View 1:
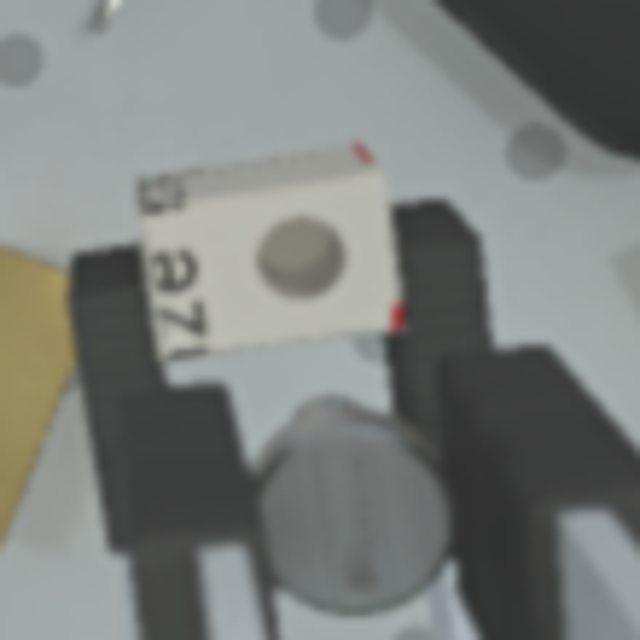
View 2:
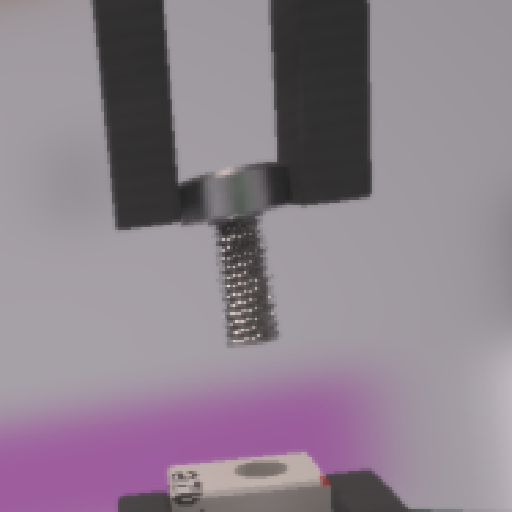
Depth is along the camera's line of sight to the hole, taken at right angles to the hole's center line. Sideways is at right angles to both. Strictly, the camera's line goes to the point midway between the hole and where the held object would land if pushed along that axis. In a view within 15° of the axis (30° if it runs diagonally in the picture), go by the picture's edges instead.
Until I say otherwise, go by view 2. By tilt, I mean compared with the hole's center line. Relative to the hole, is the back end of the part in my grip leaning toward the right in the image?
No
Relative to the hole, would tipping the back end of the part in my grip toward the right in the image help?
Yes
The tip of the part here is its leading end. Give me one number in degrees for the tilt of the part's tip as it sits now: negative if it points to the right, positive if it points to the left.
-3°
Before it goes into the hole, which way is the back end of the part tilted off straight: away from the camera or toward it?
The back end is tilted 3° away from the camera.
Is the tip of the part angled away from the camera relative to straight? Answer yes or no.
no
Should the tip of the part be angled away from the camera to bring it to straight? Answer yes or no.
yes
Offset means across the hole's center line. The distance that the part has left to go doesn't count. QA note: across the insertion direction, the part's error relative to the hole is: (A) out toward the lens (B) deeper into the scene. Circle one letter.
A
